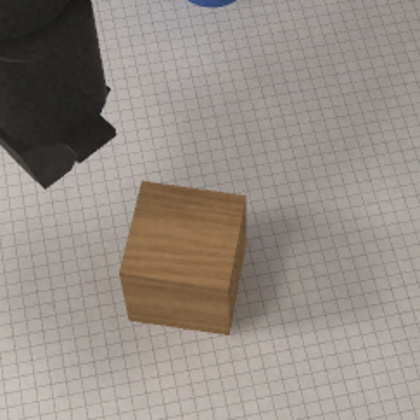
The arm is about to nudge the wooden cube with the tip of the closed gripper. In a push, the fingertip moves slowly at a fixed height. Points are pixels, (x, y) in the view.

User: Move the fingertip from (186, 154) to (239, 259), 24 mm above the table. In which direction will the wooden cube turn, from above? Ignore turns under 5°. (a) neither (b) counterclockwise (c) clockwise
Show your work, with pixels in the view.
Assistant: In the view, it goes mostly down.
The center of mass is at (186, 259).
The push's line passes right of the center of mass.
Pushing down, right of the center of mass, turns it clockwise.
Answer: c
